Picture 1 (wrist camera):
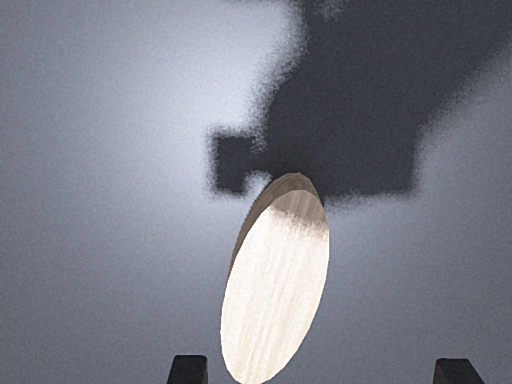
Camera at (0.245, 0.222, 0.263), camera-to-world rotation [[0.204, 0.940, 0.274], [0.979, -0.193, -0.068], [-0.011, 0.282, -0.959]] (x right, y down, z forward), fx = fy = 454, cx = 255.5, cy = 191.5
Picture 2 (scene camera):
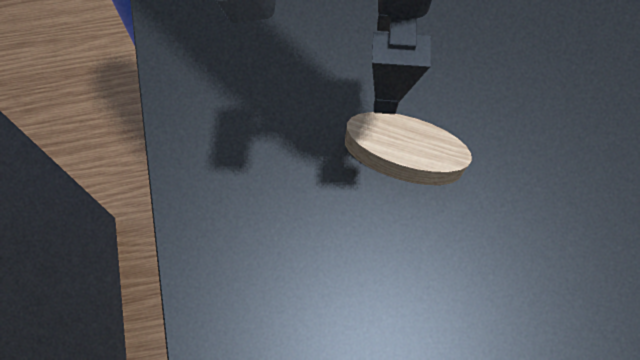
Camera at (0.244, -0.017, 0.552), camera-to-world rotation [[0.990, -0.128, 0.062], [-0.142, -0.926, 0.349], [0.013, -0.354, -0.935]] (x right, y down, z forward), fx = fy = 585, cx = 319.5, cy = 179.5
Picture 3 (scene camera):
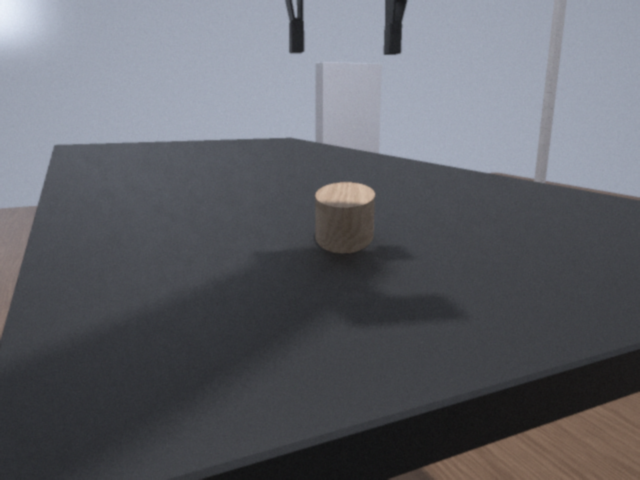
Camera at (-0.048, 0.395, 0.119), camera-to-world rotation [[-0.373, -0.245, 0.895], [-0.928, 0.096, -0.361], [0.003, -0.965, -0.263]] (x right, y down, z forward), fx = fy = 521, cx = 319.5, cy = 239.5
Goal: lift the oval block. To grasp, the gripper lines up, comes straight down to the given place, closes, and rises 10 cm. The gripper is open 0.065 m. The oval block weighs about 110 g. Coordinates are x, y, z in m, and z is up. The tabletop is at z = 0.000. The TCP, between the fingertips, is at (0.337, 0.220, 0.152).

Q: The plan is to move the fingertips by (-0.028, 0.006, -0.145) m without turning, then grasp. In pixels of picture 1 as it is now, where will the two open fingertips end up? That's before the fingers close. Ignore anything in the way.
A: (234, 168) and (346, 169)

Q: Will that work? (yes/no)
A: no
